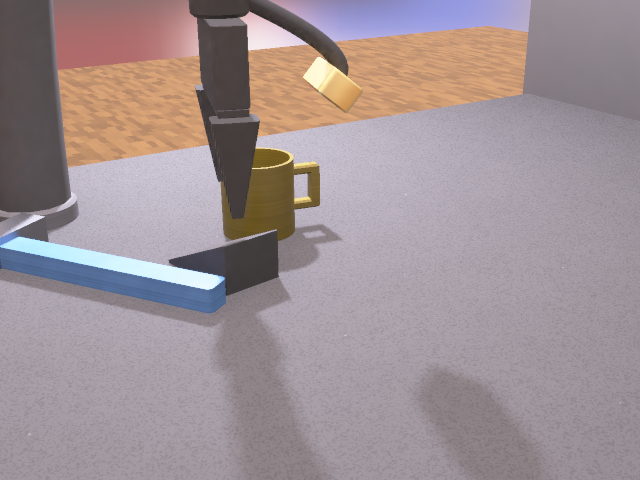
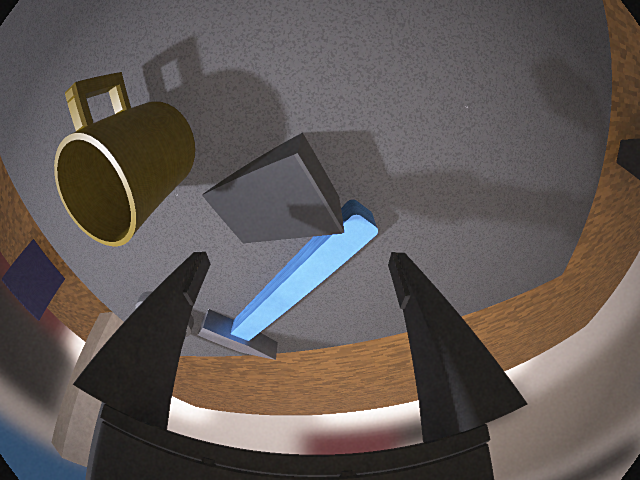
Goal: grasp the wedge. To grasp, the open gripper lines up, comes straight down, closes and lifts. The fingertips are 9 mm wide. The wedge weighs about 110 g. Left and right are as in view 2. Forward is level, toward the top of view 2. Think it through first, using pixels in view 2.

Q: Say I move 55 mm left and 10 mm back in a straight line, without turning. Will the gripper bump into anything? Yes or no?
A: Path of the gripper's tip: [296, 258] to [198, 271]
Height above the table: 77 mm to 77 mm
Nothing is in the way.
Answer: No
